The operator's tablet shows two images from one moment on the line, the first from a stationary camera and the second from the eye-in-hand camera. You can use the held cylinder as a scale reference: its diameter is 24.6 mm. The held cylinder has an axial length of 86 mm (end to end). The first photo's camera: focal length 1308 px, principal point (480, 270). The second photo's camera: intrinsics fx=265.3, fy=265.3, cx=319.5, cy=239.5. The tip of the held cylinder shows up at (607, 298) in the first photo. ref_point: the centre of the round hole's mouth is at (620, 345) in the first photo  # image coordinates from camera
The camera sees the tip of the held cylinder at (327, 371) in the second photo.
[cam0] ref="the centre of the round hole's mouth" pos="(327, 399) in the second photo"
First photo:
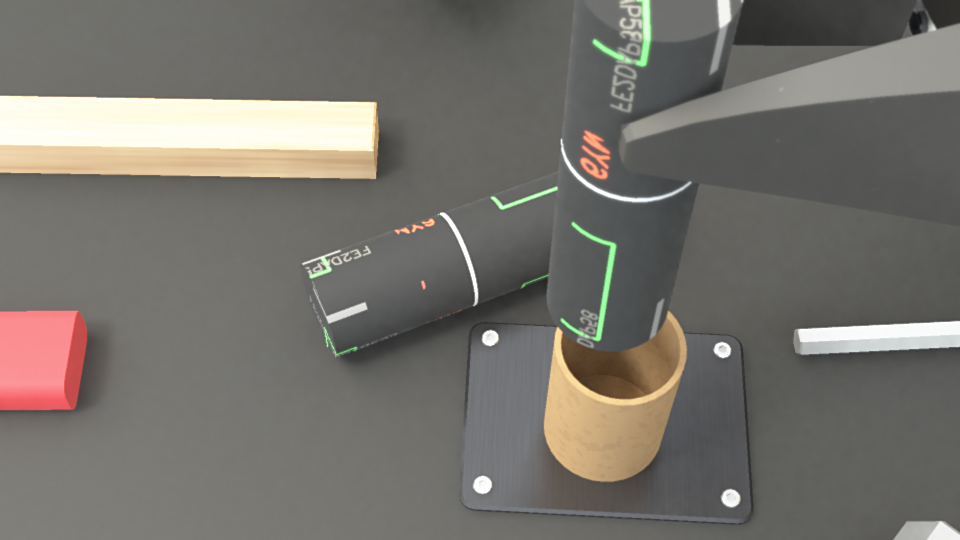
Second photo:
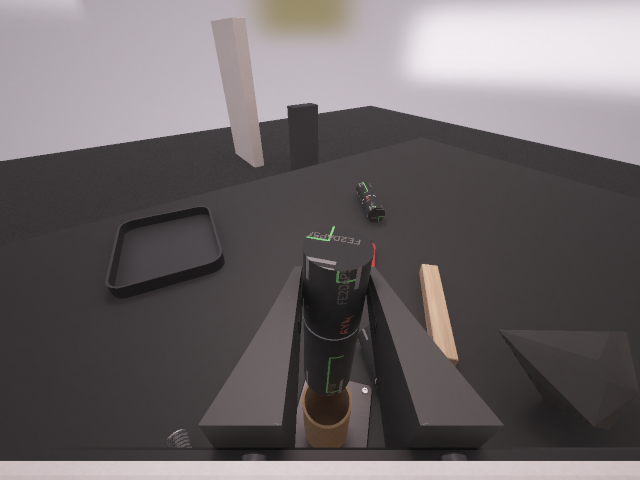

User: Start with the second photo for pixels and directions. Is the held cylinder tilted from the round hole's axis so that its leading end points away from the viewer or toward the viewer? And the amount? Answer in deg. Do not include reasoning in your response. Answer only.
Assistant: 0°
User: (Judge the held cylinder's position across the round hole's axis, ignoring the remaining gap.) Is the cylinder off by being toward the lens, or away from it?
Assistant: Away from the lens, 5.0 mm.
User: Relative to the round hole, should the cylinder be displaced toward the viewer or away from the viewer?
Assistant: Toward the viewer
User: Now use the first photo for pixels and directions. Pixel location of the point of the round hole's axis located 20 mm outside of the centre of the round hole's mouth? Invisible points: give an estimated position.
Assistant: (631, 297)
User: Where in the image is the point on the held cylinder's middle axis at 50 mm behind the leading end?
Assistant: (634, 138)
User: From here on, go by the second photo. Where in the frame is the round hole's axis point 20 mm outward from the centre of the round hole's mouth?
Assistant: (327, 382)
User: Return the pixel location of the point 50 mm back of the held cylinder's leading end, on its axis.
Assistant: (332, 312)
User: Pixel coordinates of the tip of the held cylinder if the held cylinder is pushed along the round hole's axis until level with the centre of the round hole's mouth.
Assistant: (326, 390)
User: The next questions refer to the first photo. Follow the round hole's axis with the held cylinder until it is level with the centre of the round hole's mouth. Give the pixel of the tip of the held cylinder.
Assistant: (598, 350)
